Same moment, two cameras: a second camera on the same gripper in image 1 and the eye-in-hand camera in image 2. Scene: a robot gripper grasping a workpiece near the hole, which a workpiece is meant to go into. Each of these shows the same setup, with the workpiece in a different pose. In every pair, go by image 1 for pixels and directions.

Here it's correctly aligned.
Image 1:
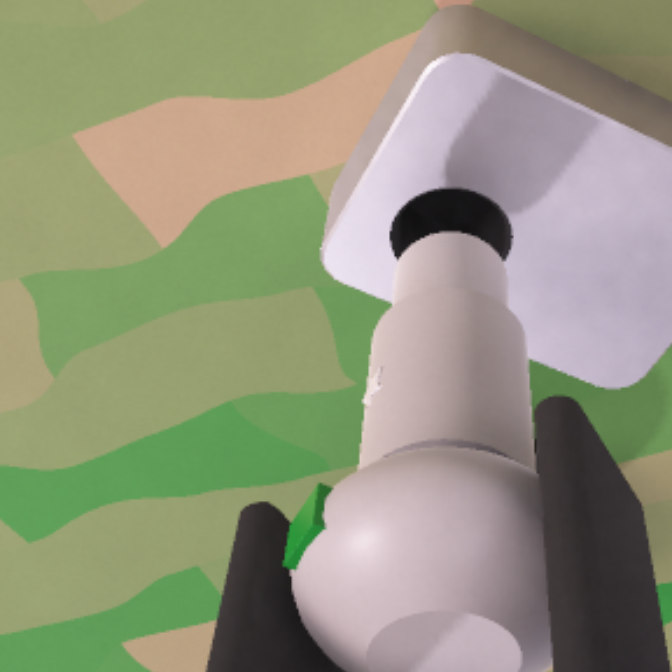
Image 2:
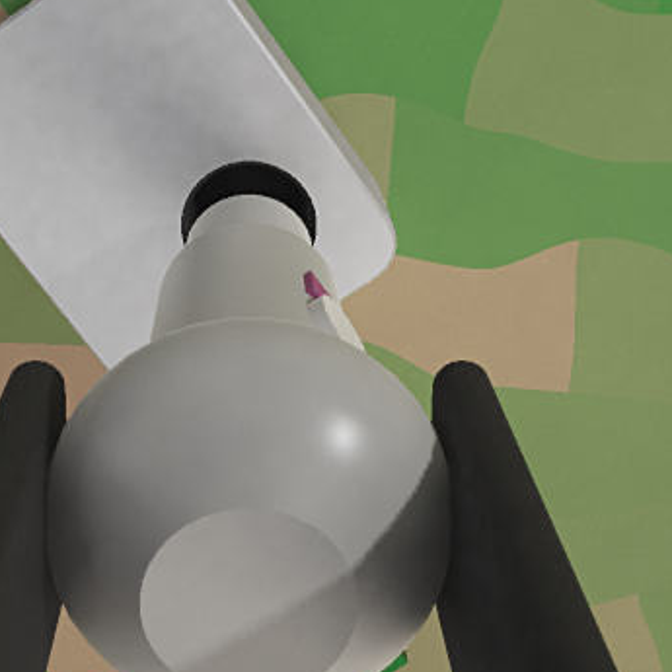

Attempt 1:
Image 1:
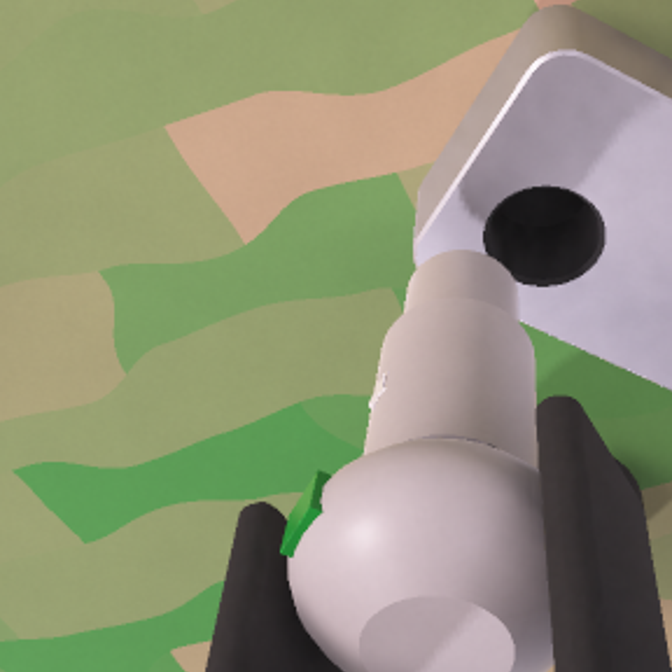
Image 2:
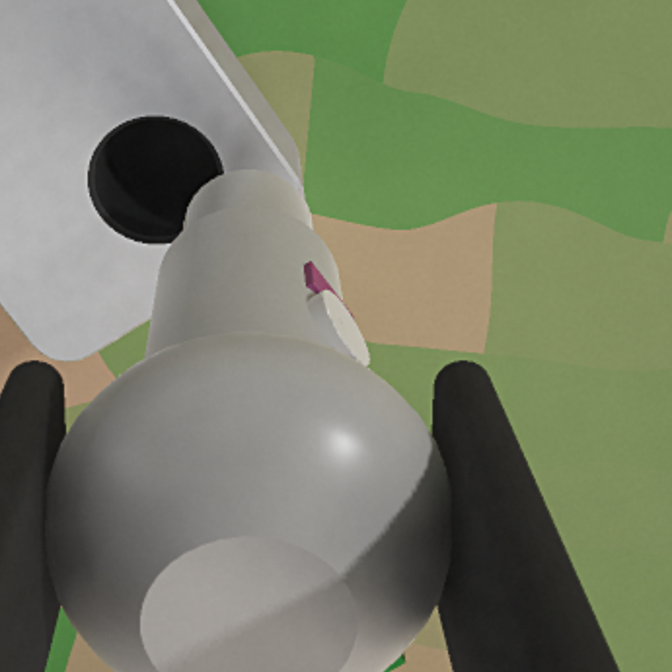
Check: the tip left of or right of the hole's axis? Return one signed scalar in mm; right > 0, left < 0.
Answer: -10.8

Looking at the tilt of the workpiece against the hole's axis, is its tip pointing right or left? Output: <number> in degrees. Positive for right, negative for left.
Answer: +1
